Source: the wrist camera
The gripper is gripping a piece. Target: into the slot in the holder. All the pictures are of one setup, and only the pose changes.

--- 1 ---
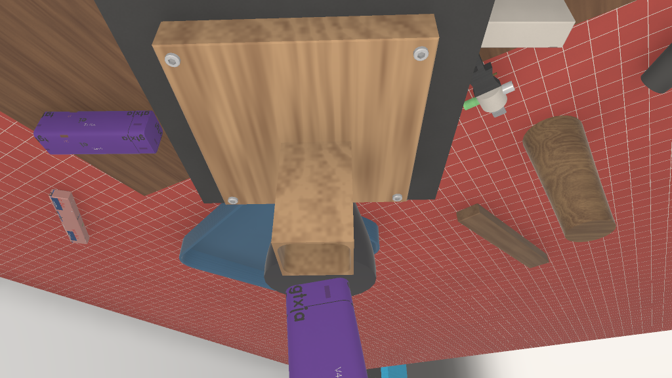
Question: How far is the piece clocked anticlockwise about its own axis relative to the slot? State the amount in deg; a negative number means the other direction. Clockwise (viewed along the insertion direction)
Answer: 3

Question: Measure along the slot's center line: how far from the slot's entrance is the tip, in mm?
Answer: 16.7 mm

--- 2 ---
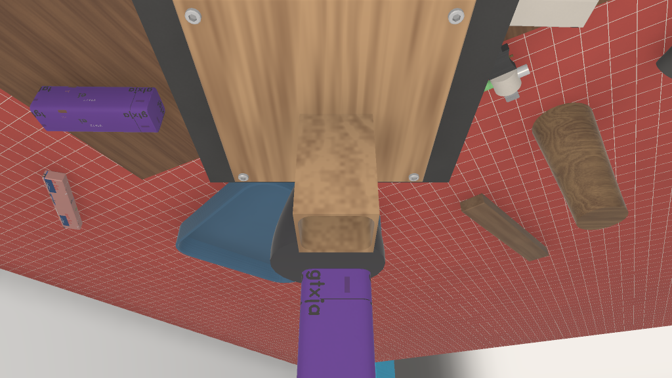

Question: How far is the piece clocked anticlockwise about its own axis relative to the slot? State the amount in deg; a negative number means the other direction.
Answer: 0

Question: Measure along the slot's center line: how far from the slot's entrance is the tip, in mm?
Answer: 18.9 mm

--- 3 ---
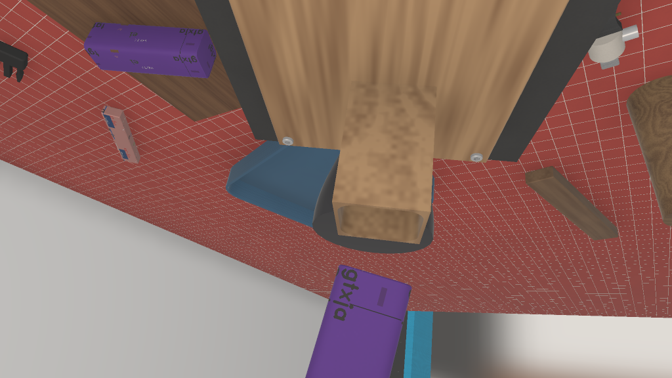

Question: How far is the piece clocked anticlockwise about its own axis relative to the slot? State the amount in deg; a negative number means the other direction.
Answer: -3

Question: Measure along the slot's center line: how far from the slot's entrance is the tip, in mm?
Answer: 18.1 mm

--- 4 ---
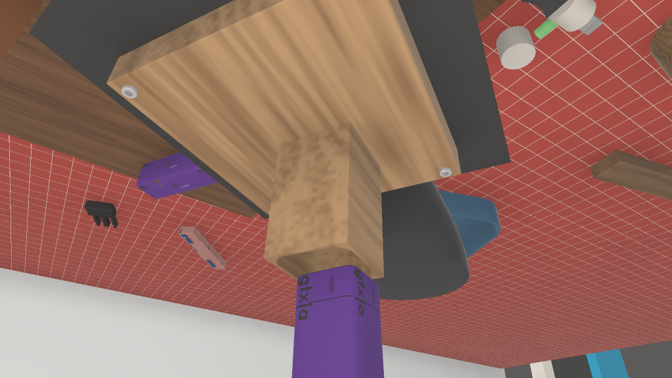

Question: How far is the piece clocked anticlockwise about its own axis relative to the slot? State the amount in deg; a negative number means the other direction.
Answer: 2

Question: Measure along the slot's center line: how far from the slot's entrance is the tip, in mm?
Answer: 1.6 mm

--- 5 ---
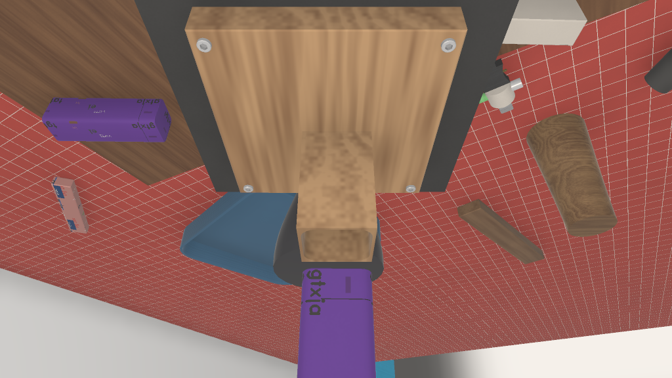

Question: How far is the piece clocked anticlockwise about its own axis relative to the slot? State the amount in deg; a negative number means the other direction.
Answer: 0

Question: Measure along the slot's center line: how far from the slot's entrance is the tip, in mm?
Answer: 19.9 mm

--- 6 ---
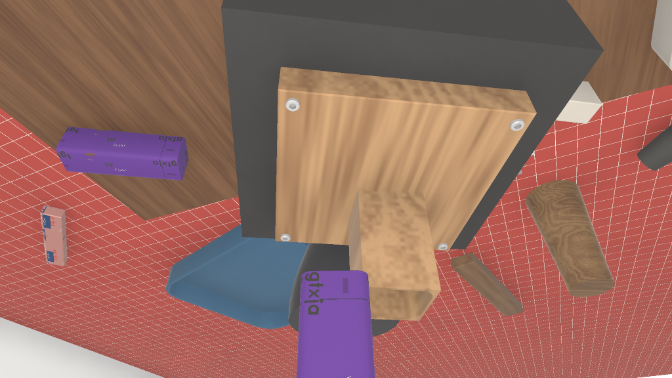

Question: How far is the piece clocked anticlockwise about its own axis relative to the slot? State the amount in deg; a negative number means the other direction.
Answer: 7

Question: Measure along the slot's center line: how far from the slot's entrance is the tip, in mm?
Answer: 3.0 mm

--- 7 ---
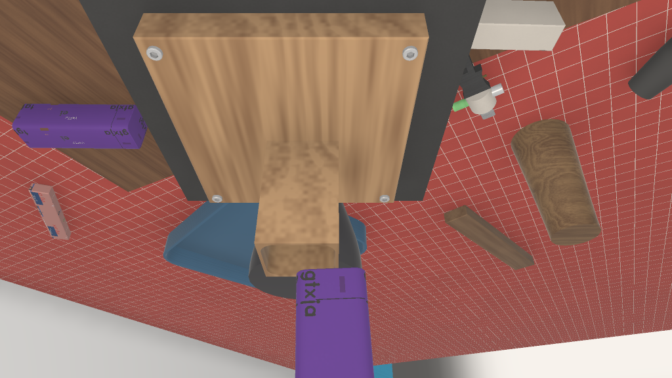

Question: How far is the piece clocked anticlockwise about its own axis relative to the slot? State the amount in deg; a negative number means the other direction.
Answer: 0

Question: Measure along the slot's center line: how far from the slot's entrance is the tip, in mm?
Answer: 12.1 mm

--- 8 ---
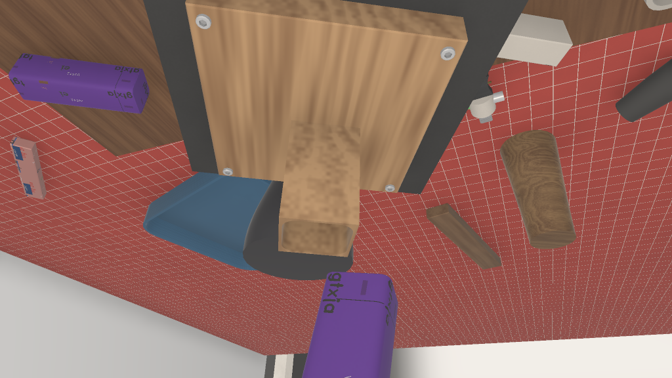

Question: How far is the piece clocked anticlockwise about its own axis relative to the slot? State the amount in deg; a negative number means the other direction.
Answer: 22

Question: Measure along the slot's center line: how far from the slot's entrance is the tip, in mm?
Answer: 23.1 mm
